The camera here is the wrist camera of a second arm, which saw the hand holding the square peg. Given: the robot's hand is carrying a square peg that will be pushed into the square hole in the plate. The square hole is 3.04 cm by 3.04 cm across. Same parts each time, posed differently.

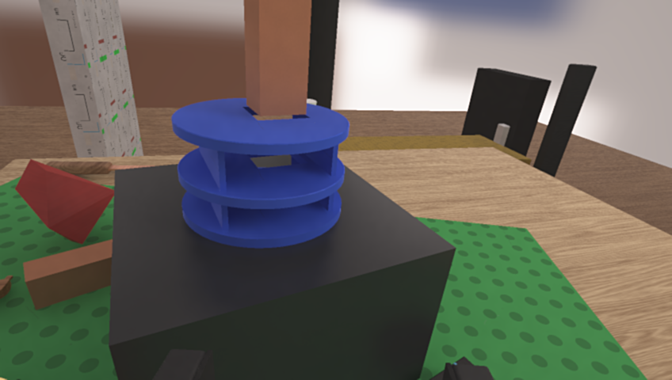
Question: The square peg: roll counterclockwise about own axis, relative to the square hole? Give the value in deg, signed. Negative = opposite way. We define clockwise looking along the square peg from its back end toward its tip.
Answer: 0
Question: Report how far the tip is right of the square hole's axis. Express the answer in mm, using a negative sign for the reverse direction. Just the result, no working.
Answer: 0.0
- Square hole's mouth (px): (275, 112)
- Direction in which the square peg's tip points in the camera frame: [-0.08, 0.89, 0.44]
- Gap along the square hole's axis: 1.7 mm

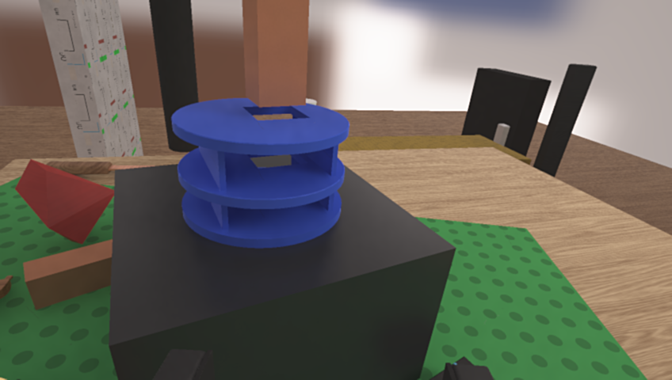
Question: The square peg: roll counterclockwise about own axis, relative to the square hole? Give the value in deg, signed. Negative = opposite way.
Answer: 0
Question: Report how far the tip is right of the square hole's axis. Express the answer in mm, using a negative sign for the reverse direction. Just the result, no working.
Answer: -0.4
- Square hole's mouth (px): (275, 112)
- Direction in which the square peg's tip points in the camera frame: [-0.07, 0.89, 0.45]
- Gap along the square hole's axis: 6.3 mm

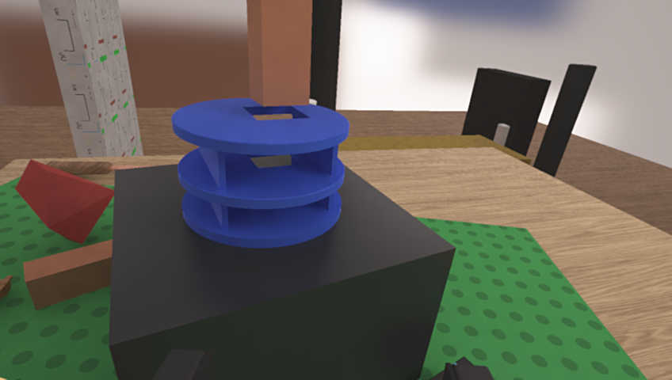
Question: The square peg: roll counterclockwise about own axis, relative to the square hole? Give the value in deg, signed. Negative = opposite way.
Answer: -1
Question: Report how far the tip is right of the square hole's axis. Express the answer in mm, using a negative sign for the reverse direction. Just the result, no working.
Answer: 1.9
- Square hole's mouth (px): (275, 112)
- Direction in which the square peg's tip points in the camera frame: [-0.06, 0.91, 0.40]
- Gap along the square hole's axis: 5.7 mm

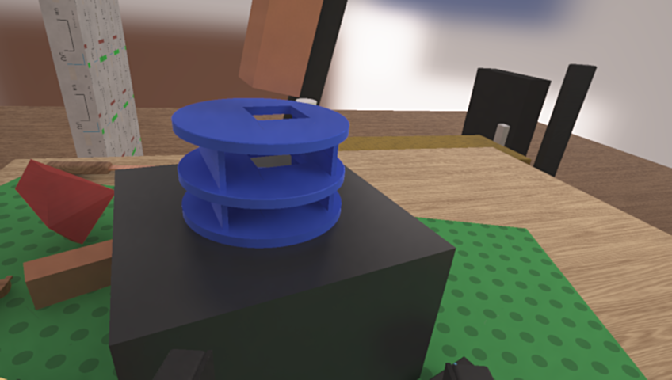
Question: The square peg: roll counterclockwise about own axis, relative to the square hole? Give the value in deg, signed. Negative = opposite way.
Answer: 1
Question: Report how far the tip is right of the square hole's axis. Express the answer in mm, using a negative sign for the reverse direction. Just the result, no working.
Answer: -4.2
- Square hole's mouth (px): (275, 112)
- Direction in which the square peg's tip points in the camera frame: [-0.28, 0.89, 0.37]
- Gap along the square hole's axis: 14.4 mm

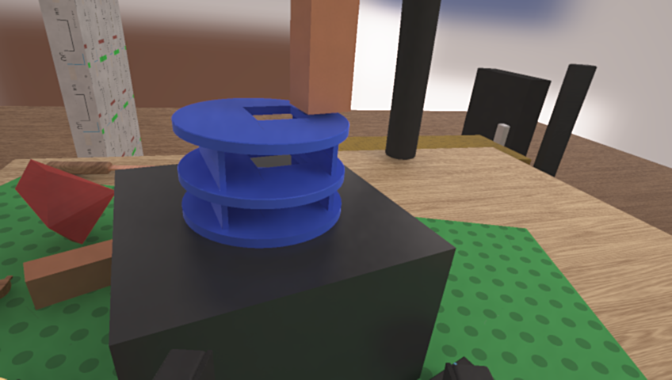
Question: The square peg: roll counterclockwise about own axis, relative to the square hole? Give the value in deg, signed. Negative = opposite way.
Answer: 0
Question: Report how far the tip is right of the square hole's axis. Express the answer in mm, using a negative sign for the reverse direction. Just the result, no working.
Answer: 25.3
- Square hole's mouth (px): (275, 112)
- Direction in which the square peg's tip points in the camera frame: [-0.06, 0.89, 0.45]
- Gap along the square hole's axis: 4.1 mm

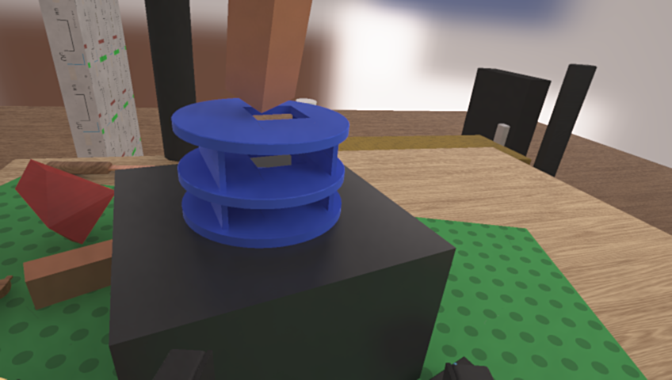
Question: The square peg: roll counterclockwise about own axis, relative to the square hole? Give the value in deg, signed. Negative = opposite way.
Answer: 30
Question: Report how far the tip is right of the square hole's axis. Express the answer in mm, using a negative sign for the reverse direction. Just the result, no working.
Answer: -8.3
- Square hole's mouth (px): (275, 112)
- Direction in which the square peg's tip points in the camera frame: [-0.24, 0.68, 0.69]
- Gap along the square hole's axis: 10.8 mm

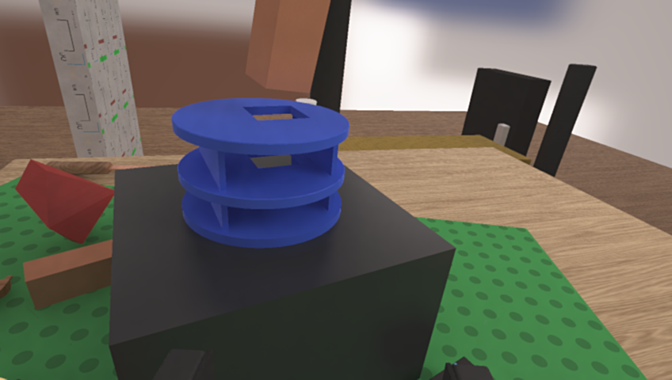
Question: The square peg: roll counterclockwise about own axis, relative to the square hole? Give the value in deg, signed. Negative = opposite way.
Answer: 7
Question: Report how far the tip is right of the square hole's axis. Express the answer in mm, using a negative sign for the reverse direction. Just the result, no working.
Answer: 0.8
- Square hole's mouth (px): (275, 112)
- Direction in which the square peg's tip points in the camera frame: [-0.25, 0.86, 0.45]
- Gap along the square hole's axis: 16.7 mm

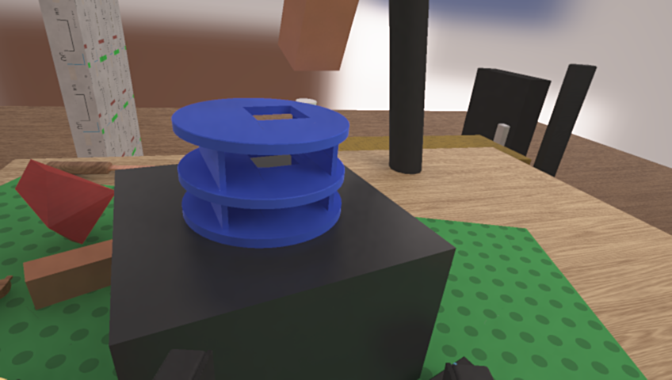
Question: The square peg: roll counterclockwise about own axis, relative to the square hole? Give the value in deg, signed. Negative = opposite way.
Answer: 0
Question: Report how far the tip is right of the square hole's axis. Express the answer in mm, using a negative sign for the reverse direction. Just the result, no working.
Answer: 17.5
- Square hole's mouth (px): (275, 112)
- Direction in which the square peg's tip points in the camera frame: [-0.24, 0.66, 0.71]
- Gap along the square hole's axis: 30.9 mm
